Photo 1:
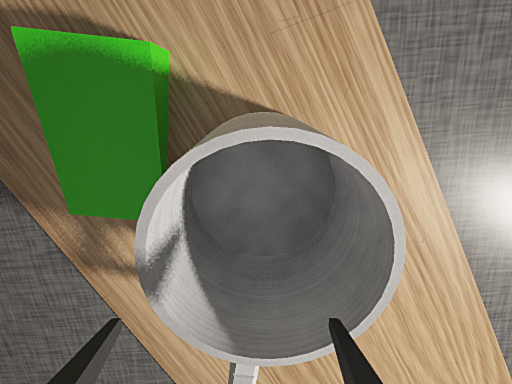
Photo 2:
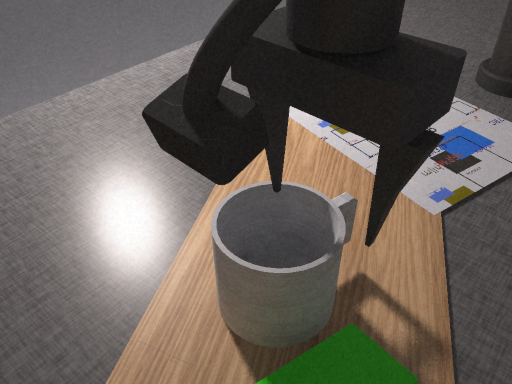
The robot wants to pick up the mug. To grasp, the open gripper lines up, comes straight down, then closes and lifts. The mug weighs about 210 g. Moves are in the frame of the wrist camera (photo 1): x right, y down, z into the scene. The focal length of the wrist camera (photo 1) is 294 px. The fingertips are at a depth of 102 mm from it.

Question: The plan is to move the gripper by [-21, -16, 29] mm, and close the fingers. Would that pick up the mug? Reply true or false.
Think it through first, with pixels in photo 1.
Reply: Open fingertips: [104, 257] and [264, 257]
Their height above the table: 41 mm
Way in: clear.
The fingers overlap it by 35 mm from their tips.
Width at the pads: 8 mm
Once gripped, the pads press on it head-on.
Weight: about 210 g
Center of mass: [263, 222], 38 mm horizontally from the middle of where it's gripped
The pads can hold that.
Answer: true

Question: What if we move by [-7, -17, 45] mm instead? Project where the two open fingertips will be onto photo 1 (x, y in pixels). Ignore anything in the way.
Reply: [149, 249] and [293, 249]

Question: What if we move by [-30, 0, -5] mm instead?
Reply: [24, 328] and [242, 328]
